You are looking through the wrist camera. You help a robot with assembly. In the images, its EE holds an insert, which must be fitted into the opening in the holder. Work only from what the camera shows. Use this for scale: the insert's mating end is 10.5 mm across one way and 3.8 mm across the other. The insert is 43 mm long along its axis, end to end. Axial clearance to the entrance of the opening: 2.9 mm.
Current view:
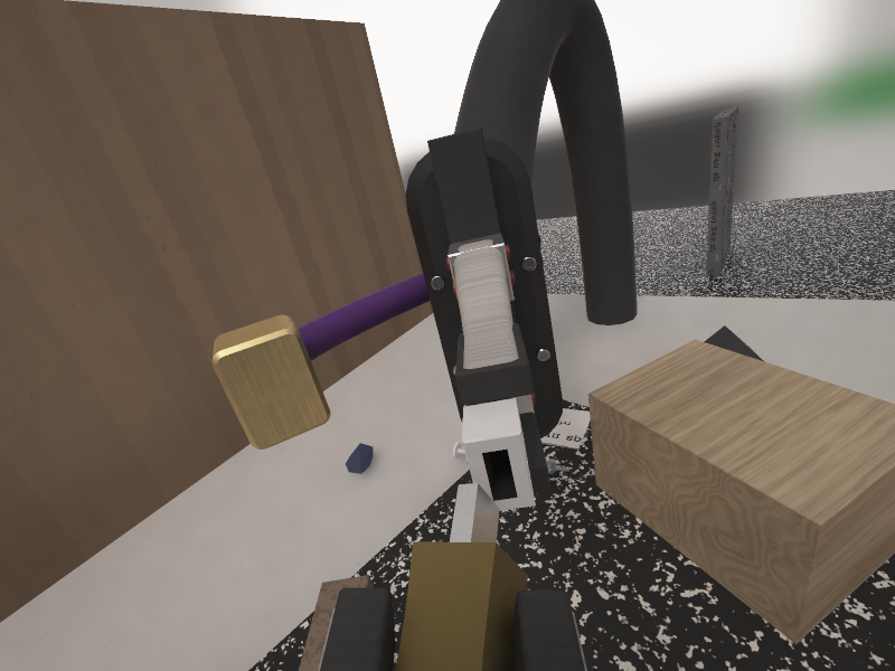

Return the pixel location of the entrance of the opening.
(500, 475)

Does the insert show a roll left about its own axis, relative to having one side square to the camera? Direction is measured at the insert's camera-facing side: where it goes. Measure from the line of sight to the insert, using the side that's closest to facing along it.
yes

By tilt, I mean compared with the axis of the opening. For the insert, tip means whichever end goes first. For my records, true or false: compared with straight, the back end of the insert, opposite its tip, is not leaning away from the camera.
False

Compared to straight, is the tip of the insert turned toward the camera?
Yes

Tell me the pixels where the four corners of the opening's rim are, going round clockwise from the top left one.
(481, 453), (507, 449), (517, 497), (493, 500)

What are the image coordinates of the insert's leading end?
(479, 496)

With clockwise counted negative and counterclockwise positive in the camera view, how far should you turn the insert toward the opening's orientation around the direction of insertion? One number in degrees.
-10°

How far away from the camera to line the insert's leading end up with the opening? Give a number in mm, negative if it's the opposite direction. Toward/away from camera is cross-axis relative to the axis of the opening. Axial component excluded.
-2.1

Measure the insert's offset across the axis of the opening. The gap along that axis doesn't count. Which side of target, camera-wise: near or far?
Far.

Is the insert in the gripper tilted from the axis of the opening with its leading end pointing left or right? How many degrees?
right, 9 degrees

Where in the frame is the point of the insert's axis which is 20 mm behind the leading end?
(464, 622)

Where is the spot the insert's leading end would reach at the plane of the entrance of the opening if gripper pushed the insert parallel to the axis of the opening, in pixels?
(479, 485)

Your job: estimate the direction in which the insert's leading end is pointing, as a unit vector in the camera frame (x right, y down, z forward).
[0.15, -0.74, 0.66]
